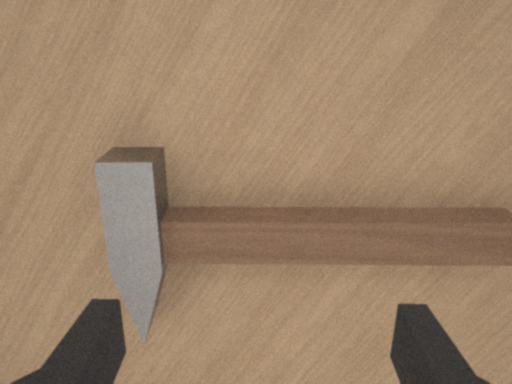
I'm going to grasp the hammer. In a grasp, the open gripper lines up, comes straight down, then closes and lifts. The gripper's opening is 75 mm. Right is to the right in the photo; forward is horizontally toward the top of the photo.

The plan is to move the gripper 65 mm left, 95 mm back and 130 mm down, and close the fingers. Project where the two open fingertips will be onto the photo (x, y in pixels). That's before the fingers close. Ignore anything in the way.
(98, 315) and (215, 317)

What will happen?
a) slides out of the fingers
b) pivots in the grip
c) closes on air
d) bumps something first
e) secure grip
b

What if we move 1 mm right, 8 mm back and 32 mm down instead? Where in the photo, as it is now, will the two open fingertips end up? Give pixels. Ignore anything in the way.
(155, 286) and (369, 289)

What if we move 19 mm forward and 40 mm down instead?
(151, 206) and (367, 209)

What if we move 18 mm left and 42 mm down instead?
(108, 252) and (313, 255)
